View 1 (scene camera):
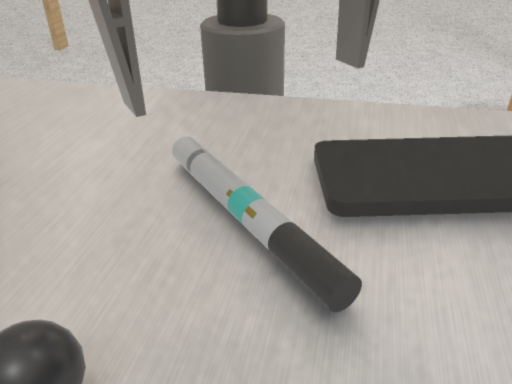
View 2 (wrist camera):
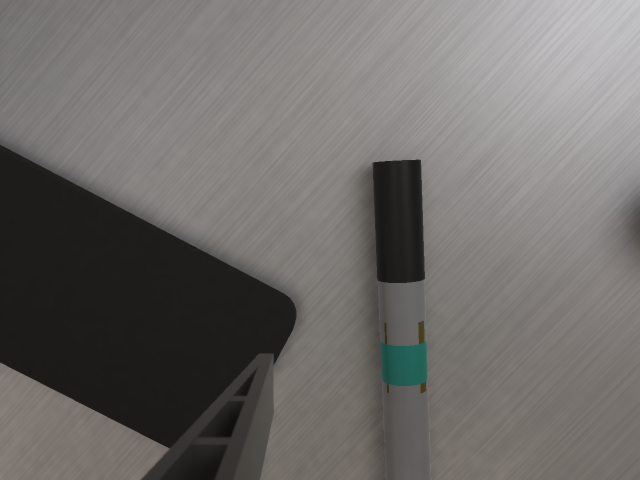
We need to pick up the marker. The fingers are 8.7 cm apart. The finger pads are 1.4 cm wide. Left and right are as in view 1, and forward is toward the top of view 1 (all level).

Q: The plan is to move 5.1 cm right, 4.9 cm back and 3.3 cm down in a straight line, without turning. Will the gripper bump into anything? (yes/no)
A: no
